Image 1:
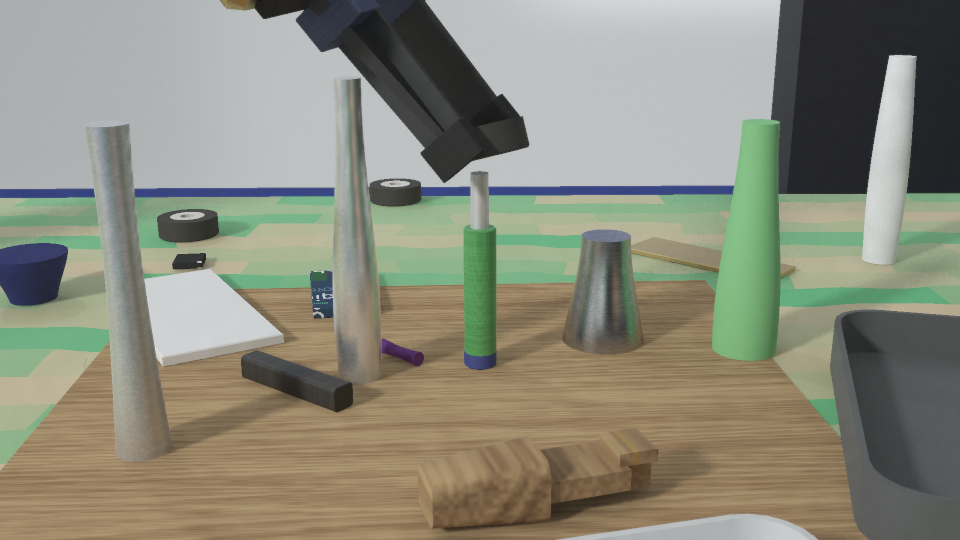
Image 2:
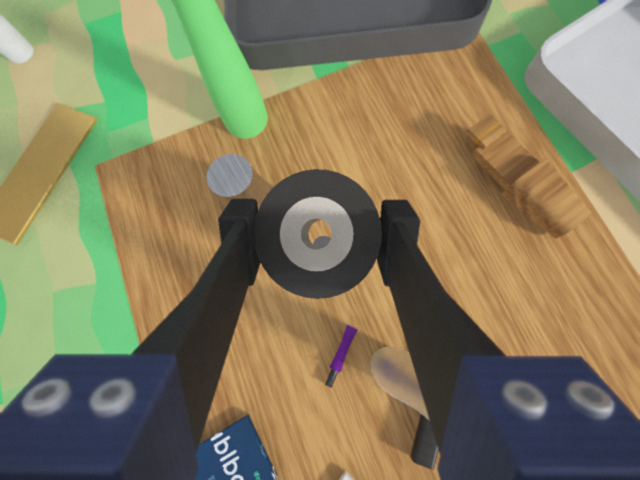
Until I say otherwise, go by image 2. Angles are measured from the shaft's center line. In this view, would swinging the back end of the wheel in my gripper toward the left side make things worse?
Yes

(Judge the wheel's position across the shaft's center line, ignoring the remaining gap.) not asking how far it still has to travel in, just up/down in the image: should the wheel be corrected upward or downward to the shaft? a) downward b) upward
a

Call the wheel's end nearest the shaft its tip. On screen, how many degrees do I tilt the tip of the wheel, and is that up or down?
16°, down
